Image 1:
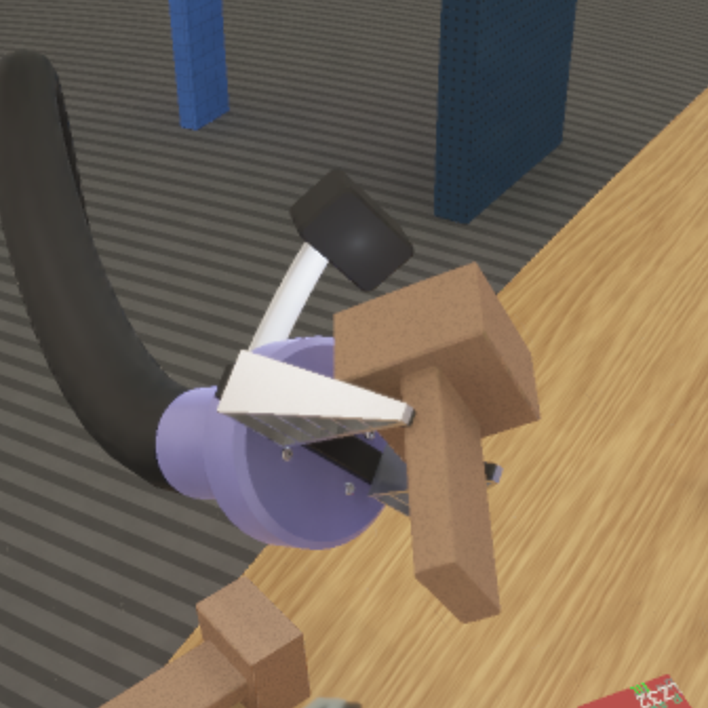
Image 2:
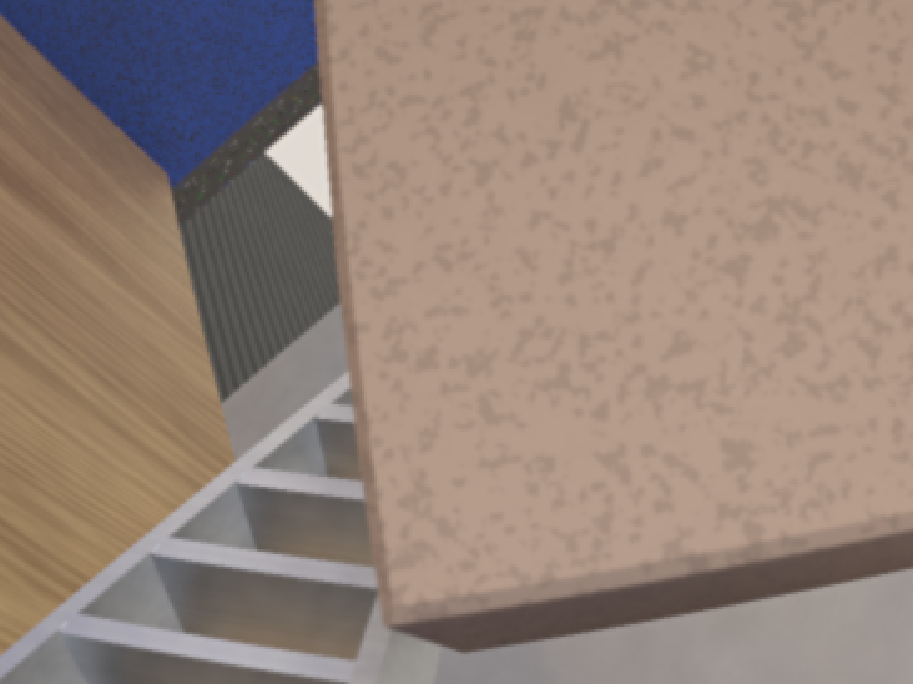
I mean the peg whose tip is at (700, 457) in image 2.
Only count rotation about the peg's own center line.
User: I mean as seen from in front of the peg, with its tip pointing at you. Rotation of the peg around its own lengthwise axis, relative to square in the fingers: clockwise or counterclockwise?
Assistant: Clockwise

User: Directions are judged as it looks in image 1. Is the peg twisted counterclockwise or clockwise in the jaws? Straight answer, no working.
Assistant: Clockwise

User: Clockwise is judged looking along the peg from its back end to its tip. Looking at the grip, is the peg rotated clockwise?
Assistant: No
